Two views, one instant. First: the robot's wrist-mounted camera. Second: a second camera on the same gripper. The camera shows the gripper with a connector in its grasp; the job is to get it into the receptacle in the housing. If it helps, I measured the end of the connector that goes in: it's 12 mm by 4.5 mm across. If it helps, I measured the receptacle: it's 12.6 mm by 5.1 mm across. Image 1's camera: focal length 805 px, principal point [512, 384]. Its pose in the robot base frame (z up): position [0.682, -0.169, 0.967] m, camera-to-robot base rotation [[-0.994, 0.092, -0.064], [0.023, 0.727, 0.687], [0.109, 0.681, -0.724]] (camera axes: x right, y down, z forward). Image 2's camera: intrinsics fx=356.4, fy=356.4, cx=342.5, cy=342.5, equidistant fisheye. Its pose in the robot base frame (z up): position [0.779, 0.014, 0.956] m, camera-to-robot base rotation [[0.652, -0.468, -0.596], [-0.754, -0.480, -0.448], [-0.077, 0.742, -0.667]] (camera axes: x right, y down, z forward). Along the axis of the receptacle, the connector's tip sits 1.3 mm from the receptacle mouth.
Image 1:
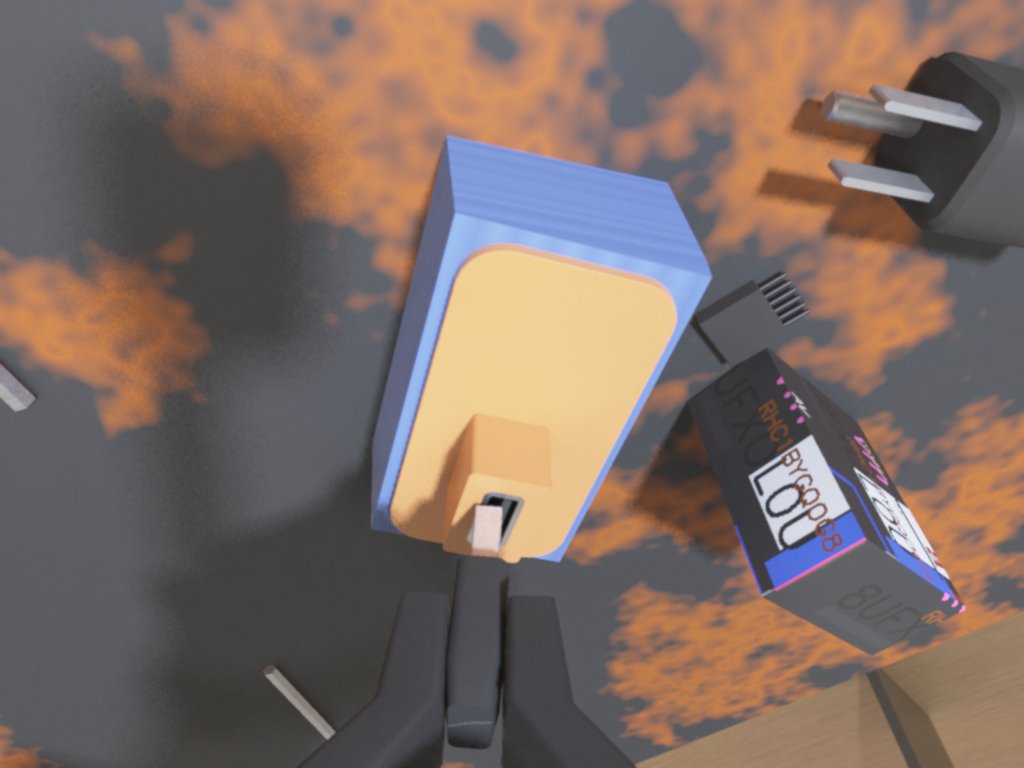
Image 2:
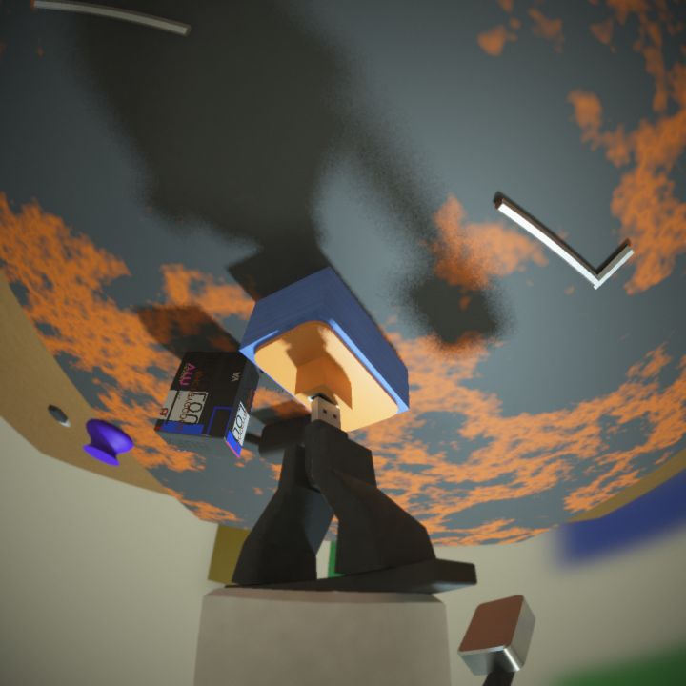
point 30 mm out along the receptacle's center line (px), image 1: [492, 681]
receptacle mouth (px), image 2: [324, 403]
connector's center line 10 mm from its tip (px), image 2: [326, 425]
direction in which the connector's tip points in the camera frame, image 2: [-0.06, -0.68, 0.73]
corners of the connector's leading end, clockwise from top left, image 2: [310, 401], [318, 396], [340, 408], [332, 413]
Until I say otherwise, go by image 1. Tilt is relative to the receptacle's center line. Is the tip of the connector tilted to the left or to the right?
The tip is tilted to the right.
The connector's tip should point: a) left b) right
a
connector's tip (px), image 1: [488, 527]
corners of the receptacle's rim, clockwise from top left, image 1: [490, 495], [519, 500], [499, 544], [472, 539]
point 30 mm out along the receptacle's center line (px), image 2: [323, 471]
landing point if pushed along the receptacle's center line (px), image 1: [488, 521]
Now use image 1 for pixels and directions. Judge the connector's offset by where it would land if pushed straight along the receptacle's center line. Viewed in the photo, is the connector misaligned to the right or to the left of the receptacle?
Left
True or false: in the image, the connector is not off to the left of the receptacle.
False
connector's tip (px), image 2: [325, 404]
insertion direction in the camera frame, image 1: [0.00, -0.66, 0.75]
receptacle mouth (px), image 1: [495, 520]
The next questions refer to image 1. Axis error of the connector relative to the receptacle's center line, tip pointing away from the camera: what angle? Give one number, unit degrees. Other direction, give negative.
+1
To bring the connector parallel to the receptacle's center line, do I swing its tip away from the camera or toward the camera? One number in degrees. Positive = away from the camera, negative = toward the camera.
-1
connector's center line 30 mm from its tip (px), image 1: [473, 689]
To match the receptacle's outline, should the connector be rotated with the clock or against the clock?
with
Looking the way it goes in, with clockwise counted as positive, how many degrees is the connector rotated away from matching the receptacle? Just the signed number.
-13
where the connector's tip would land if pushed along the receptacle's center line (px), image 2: [325, 402]
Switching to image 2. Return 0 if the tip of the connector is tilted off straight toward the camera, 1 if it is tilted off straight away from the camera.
1
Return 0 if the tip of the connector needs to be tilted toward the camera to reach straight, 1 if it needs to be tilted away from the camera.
0
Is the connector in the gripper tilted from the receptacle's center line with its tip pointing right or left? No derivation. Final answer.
left
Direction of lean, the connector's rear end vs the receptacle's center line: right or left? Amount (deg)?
right, 2°
